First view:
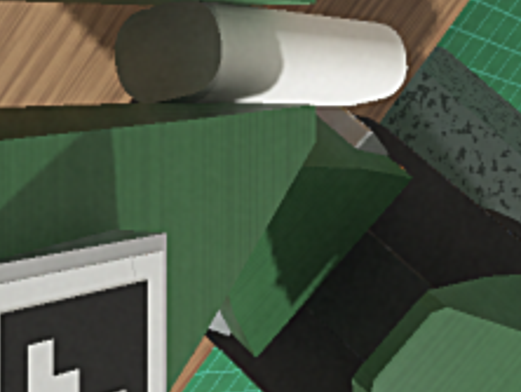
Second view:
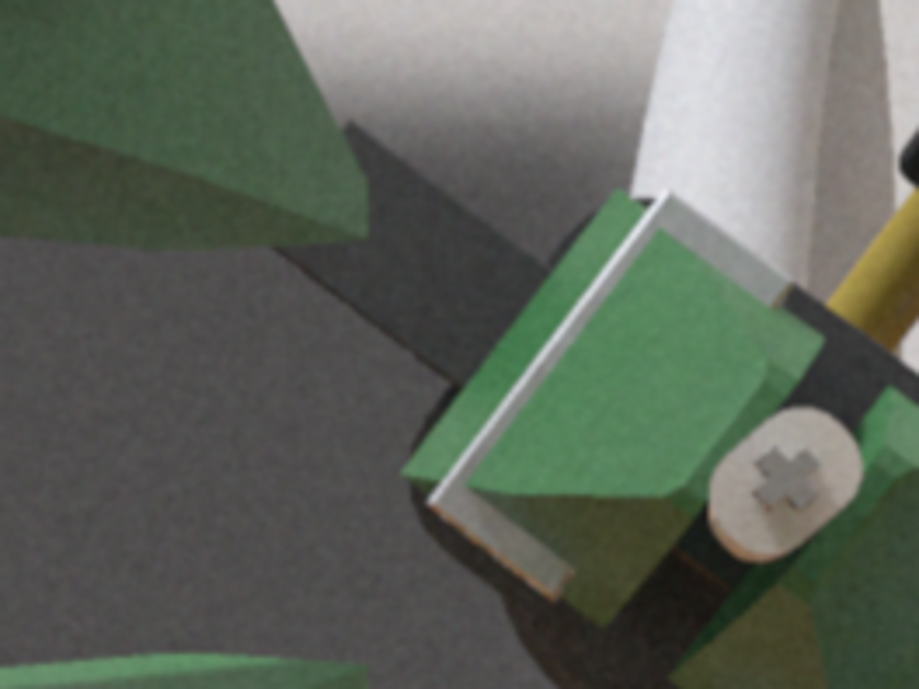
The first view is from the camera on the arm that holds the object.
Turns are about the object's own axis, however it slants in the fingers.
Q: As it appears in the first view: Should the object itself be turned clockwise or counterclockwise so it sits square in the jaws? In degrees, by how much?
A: clockwise, 12°
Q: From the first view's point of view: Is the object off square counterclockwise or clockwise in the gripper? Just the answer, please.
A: counterclockwise
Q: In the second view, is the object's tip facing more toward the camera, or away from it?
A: toward
